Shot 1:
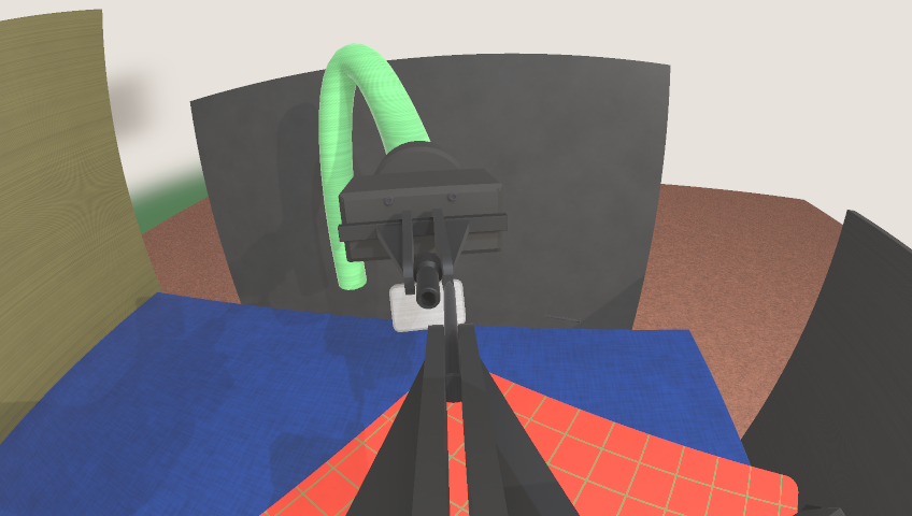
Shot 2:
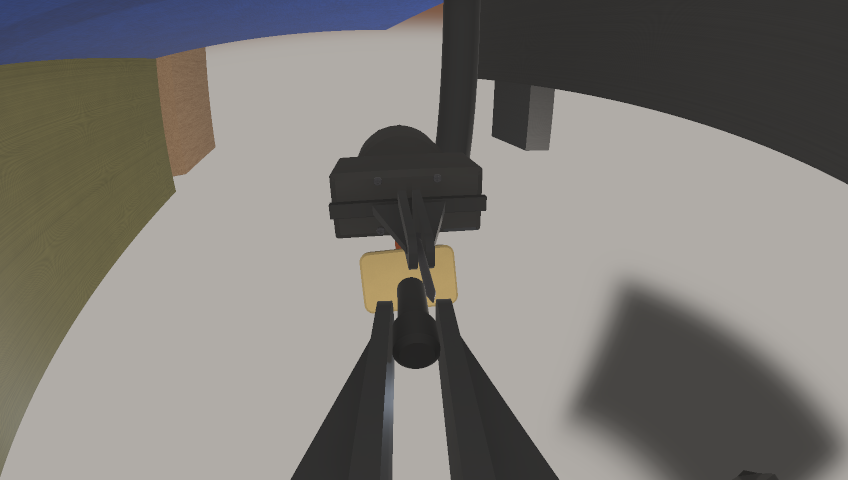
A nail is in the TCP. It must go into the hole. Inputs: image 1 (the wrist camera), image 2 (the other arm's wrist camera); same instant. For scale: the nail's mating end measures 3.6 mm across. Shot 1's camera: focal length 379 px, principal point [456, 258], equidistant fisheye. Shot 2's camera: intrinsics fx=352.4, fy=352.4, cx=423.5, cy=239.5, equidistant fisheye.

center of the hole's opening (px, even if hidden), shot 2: [411, 288]
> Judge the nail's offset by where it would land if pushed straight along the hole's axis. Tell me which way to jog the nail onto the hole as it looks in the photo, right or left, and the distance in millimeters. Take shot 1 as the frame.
Left, 7.3 millimeters
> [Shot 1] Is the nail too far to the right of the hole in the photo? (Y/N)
Y
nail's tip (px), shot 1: [449, 281]
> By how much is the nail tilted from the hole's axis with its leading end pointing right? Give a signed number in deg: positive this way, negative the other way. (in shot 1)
2
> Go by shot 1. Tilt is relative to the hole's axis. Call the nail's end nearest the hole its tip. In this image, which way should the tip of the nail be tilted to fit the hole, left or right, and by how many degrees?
Left, 2 degrees
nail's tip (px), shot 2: [433, 302]
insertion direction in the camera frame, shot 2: [0.08, 0.40, -0.91]
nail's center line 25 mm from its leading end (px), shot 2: [423, 266]
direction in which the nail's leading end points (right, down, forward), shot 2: [0.12, 0.40, -0.91]
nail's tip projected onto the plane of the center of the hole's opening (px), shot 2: [434, 310]
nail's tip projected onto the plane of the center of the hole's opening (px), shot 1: [448, 275]
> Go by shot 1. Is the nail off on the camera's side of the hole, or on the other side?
the camera's side
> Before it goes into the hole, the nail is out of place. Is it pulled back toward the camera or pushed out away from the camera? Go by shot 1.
Pulled back
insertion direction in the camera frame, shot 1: [-0.08, -0.39, 0.92]
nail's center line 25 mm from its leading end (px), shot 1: [450, 324]
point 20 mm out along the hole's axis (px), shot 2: [408, 259]
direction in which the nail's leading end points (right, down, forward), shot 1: [-0.04, -0.40, 0.92]
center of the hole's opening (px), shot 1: [428, 299]
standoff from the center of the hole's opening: 4.6 mm
